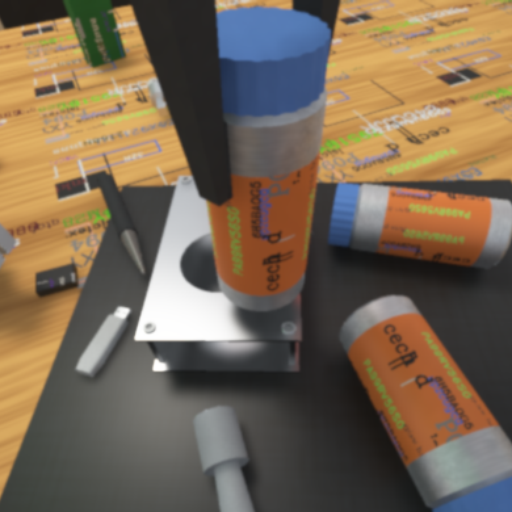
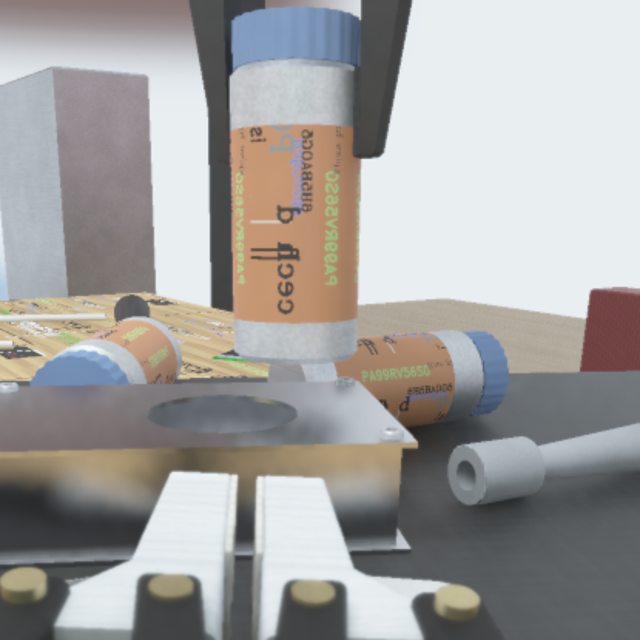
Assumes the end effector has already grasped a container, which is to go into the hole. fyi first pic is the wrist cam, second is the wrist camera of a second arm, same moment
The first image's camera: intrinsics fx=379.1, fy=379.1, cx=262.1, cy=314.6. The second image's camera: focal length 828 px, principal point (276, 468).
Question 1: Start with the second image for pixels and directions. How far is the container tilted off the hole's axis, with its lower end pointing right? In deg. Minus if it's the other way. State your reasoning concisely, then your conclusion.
Lower end at (295, 356)
50 mm back along its center line: (295, 184)
If it were straight, that would be at (298, 184)
The difference has a component of 2.0 px left
At about 3.45 px/mm, that's 2.0 / 3.45 = 0.6 mm
Its rear end leans asin(0.6 / 50) = 1° that way, so its lower end points right
Answer: 1

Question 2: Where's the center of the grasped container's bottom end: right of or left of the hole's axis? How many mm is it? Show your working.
Lower end at (295, 356), hole at (222, 412)
Gap along the axis ≈ 11.9 mm
Pushed straight in, it lands at (294, 394)
Its miss has a component of 72.0 px right
Scale that way ≈ 3.35 px/mm
Offset = 72.0 / 3.35 = 21.5 mm
Answer: Right, 21.5 mm

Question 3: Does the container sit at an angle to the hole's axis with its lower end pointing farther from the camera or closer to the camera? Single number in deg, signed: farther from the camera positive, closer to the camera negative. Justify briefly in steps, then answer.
If it were straight, the container would be seen about 79° from end-on
It's seen about 81° from end-on
Its rear end leans 81 - 79 = 2° farther from the camera, so its lower end points closer to the camera
Answer: -2

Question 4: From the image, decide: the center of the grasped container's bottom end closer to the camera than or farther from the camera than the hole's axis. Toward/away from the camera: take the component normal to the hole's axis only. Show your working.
The second image: lower end at (295, 356), hole at (222, 412)
The first image: lower end at (261, 279), hole at (222, 259)
Let g be the gap along the axis, d the offset away from the second image's camera, and s the offset to the right in the second image
s ≈ 21.5 mm
In the second image it looks 17.1 mm out along the axis: 0.97 g + 0.25 d - 0.01 s = 17.1
In the first image it looks 15.3 mm across the axis (right is positive): 0.95 d - 0.32 s = 15.3
Solving: g = 11.8 mm, d = 23.3 mm
Answer: Farther
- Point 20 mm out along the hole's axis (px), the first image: (216, 229)
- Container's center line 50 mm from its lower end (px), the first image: (260, 181)
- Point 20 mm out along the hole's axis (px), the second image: (221, 342)
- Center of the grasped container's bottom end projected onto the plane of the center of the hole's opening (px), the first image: (262, 296)

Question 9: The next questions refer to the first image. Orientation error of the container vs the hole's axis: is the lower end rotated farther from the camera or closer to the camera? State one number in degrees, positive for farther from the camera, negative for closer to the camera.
0

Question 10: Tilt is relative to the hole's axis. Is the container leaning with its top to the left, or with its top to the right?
Top to the right

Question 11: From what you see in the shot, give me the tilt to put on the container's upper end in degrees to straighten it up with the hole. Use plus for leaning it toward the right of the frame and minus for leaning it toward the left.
-2°
